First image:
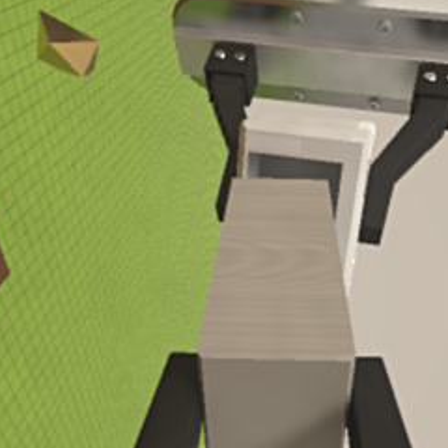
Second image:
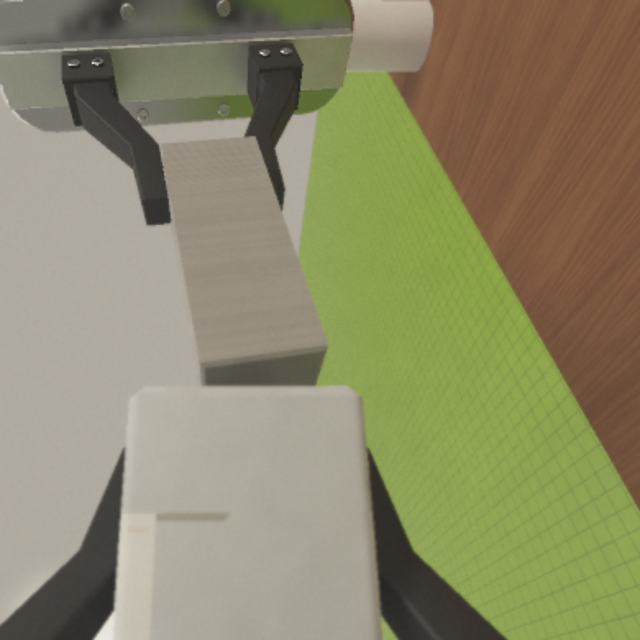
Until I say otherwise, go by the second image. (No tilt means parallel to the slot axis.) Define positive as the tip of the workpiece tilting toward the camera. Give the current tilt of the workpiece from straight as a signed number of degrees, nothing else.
13
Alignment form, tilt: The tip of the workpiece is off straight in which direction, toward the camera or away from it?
The tip is off straight by 13° toward the camera.
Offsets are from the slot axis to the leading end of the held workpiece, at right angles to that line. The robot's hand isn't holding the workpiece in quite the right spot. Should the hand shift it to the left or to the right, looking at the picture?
It should shift it to the left.
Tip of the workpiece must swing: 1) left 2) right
1
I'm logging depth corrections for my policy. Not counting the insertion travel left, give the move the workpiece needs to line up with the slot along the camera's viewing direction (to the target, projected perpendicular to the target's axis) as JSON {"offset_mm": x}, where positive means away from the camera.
{"offset_mm": -4}
